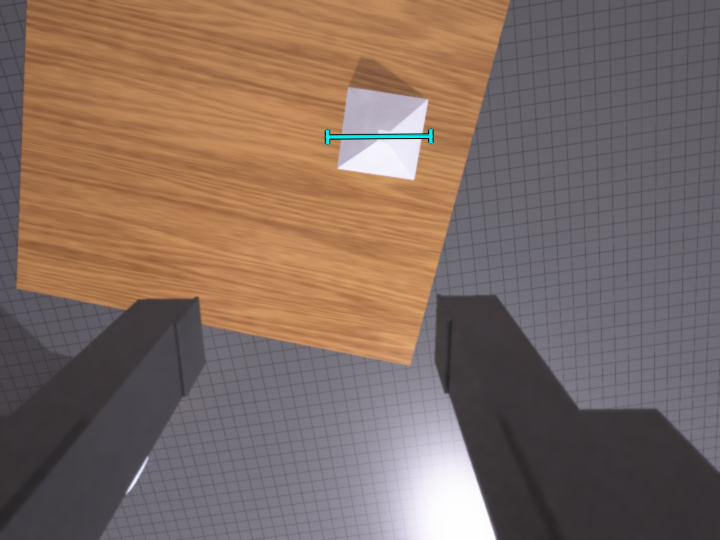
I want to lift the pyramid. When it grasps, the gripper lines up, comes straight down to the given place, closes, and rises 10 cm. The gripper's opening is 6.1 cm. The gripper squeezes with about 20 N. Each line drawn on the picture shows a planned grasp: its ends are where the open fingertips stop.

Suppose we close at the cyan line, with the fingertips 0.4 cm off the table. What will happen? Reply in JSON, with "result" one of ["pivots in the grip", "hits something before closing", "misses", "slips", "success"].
{"result": "slips"}
